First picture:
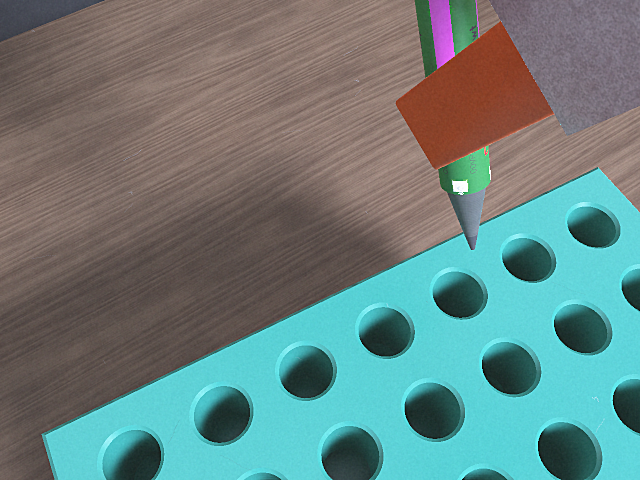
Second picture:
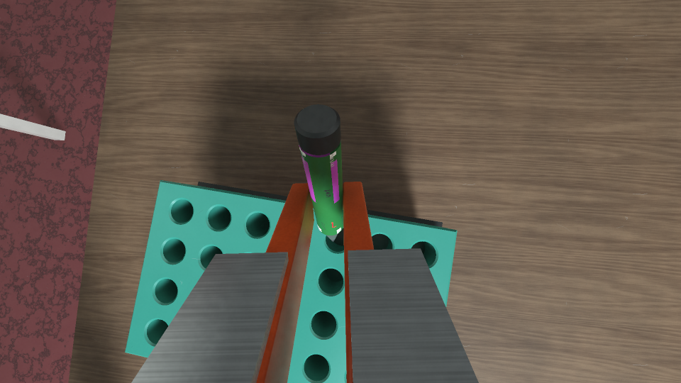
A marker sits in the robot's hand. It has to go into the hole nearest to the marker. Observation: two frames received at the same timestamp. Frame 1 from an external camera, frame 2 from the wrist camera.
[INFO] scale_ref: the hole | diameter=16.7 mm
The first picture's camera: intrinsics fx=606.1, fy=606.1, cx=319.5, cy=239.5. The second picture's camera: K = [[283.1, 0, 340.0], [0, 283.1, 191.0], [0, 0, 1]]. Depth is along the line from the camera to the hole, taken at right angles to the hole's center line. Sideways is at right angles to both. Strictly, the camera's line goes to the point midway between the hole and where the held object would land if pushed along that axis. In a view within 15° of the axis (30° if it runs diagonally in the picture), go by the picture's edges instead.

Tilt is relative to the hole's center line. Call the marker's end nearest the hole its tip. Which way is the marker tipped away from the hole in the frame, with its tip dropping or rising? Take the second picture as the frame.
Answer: dropping
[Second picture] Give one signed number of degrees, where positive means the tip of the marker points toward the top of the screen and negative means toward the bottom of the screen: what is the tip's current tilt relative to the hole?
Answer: -27
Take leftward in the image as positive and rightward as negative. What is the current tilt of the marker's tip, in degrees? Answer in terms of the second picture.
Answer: 3°
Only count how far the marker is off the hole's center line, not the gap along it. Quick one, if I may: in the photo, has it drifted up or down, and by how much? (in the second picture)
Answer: Up, 1.9 mm
